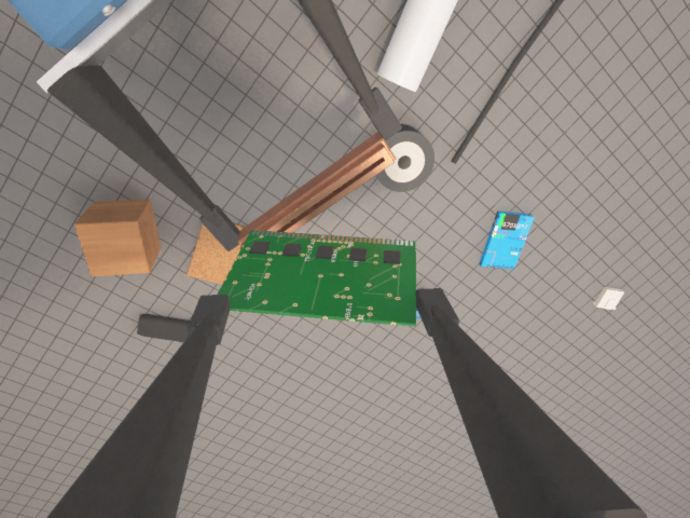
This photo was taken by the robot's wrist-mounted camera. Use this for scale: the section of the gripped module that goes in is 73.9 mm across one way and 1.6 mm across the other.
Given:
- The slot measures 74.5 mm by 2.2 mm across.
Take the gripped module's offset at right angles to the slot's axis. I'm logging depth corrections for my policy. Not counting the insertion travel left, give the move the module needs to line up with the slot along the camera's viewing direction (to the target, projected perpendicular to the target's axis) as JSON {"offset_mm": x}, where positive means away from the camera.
{"offset_mm": -11.5}
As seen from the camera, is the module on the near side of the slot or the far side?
far
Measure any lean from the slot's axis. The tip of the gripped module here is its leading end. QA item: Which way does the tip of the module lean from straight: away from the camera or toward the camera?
The tip leans 10° toward the camera.
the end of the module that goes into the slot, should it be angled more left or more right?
left
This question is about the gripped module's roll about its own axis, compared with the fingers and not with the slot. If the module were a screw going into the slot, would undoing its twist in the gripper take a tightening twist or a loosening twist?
It would take a tightening twist of 2 degrees.
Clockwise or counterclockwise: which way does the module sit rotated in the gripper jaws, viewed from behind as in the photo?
Counterclockwise
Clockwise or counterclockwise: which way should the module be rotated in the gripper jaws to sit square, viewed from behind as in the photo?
Clockwise
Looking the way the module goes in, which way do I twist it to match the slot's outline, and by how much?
Counterclockwise, 35°
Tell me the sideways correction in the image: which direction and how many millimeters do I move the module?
Left, 5.8 mm
